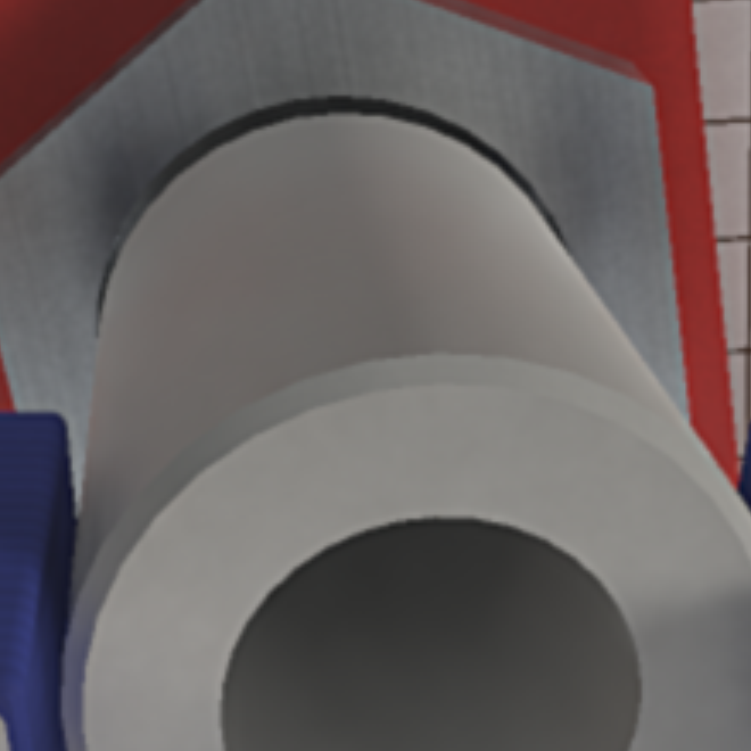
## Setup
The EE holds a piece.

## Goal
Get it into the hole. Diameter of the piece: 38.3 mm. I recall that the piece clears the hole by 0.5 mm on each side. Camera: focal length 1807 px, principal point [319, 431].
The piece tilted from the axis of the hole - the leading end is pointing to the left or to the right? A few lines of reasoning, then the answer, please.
Leading end at [339, 351]
50 mm back along its center line: [420, 661]
If it were straight, that would be at [354, 660]
The difference has a component of 65.4 px to the right
At about 18.44 px/mm, that's 65.4 / 18.44 = 3.5 mm
Its back end leans asin(3.5 / 50) = 4° that way, so its leading end points to the left
Final answer: Left
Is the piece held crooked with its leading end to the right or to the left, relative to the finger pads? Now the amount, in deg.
Left, 4°
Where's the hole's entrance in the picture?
[339, 336]
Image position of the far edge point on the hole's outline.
[349, 554]
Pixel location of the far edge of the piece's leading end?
[349, 565]
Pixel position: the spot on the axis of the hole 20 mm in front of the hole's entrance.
[343, 429]
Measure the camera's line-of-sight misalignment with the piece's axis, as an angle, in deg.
20°
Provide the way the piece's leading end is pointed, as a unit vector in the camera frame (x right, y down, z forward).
[-0.08, -0.38, 0.92]
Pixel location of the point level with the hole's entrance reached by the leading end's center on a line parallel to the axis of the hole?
[339, 340]
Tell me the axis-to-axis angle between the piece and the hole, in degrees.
4°
